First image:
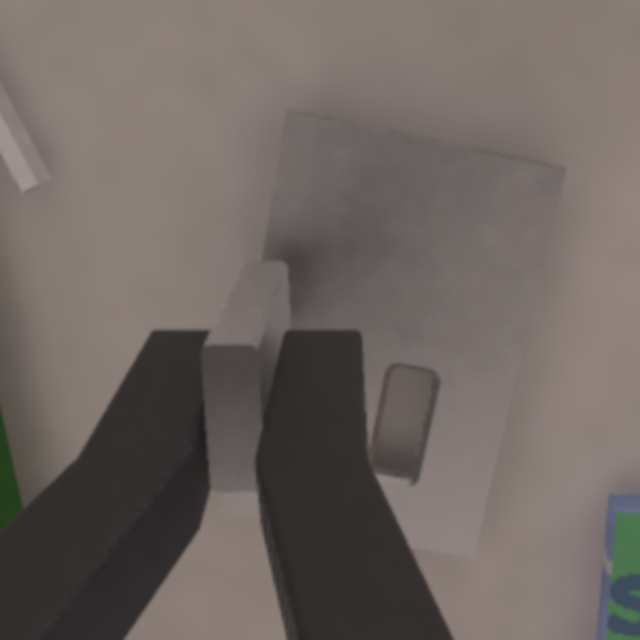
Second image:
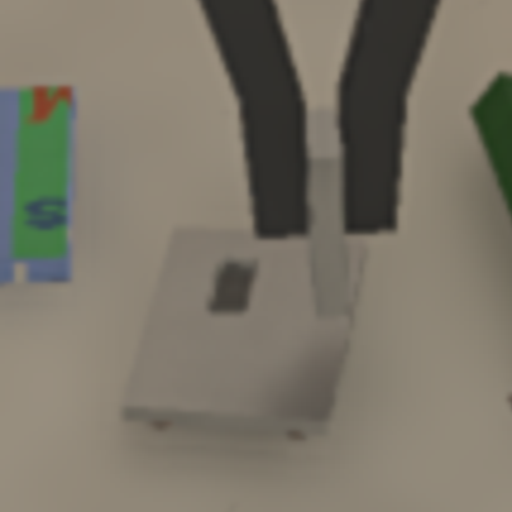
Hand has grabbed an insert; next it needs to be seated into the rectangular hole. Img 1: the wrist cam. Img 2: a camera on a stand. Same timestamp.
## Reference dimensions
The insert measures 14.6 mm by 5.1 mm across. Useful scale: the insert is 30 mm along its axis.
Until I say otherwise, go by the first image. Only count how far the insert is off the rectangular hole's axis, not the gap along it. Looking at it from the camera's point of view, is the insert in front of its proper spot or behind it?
front

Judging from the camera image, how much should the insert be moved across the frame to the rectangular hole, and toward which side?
19 mm toward the right

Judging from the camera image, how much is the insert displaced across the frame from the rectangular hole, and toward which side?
19 mm toward the left

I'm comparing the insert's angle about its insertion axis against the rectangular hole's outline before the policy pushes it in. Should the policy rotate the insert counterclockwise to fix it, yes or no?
No.

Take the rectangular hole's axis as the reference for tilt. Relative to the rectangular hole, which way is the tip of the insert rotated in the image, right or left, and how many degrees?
Left, 2 degrees

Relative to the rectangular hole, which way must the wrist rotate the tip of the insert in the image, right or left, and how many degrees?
Right, 2 degrees

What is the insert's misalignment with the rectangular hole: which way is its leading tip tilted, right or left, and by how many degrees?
Left, 2 degrees
